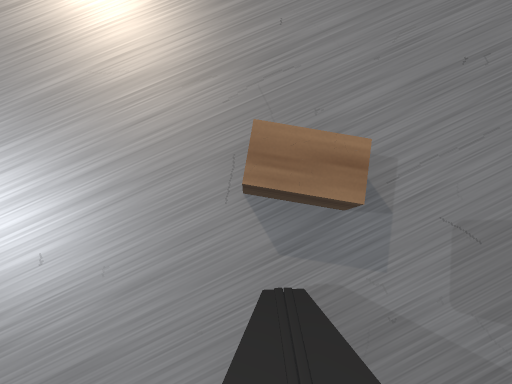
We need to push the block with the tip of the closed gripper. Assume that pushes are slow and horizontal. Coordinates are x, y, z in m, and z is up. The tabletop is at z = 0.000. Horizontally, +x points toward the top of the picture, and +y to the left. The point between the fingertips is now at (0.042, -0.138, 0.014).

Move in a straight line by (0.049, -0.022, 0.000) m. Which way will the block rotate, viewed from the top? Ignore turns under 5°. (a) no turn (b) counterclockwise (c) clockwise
b

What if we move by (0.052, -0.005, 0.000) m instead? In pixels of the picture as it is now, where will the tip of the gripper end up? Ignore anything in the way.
(297, 136)
